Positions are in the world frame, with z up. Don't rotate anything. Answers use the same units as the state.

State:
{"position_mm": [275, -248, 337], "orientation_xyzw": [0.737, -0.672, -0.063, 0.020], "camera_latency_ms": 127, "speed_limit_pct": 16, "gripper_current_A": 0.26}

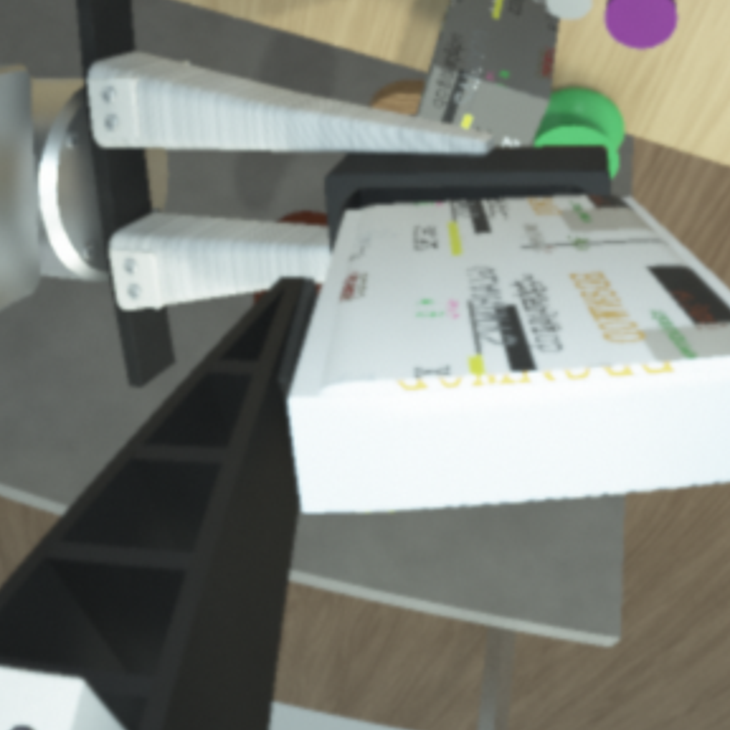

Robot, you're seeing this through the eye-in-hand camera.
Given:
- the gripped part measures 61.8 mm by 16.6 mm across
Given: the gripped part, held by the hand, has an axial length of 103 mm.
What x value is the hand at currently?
275
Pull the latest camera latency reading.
127 ms
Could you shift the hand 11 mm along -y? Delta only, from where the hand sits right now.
[0, -11, 0]
